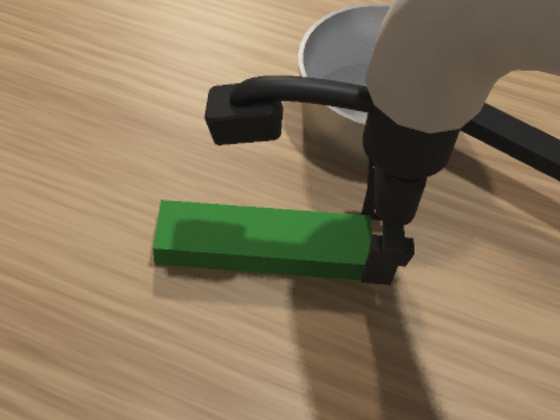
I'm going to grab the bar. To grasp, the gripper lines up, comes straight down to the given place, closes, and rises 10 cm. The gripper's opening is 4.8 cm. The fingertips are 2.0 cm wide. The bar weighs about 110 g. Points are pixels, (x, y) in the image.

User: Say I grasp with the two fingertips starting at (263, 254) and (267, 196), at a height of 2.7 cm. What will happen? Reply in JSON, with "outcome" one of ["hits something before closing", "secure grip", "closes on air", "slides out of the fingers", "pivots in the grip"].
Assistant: {"outcome": "closes on air"}
